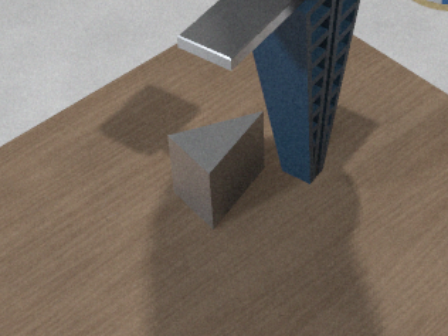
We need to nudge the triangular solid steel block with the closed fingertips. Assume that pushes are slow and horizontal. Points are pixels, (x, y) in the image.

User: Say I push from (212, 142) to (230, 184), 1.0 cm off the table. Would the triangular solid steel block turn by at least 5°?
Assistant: Yes
